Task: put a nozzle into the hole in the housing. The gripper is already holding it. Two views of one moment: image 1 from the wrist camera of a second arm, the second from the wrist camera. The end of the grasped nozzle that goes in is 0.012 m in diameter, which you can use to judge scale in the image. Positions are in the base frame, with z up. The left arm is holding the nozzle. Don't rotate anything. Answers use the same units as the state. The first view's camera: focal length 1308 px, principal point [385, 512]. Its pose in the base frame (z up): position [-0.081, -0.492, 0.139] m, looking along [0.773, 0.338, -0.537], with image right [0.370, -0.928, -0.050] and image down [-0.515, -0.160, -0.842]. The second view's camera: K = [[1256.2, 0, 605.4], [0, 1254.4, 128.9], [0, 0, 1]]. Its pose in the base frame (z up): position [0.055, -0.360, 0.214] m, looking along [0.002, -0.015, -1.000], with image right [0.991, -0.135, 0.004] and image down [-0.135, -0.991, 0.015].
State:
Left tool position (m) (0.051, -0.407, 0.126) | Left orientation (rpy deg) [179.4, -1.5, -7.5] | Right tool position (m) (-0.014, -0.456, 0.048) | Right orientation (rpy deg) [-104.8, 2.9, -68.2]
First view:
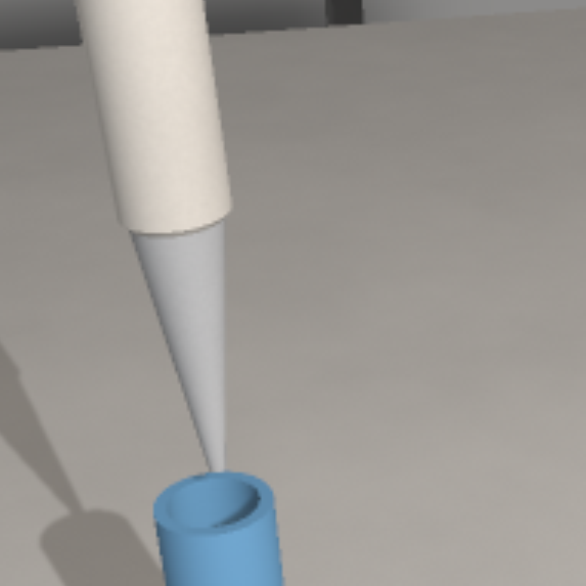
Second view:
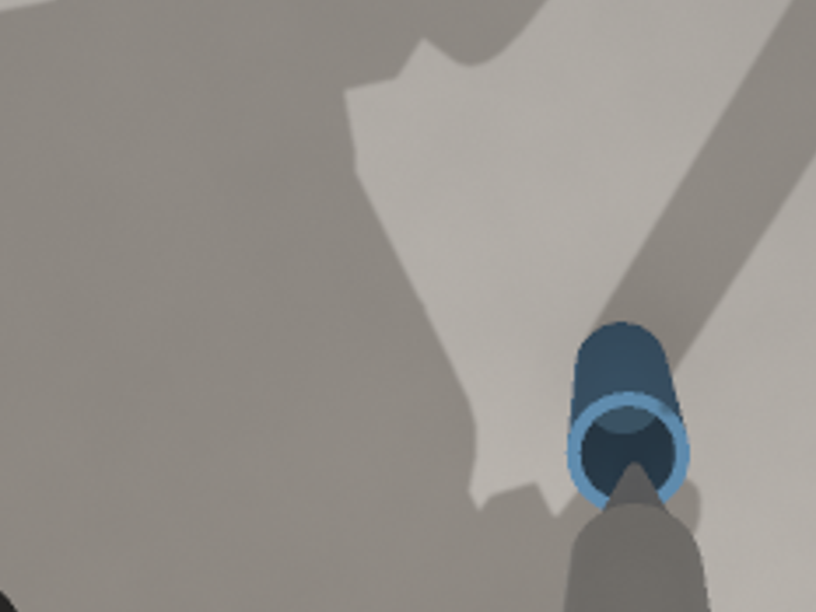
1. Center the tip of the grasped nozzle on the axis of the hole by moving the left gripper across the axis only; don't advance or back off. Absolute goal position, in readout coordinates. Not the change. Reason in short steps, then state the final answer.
Now at (0.051, -0.407, 0.126)
Move by (-0.001, 0.001, 0.000)
x: 0.051 - 0.001 = 0.050
y: -0.407 + 0.001 = -0.406
z: 0.126 + 0.000 = 0.126
=> (0.050, -0.406, 0.126)
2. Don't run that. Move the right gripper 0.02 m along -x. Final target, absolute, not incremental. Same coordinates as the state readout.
(-0.034, -0.456, 0.048)
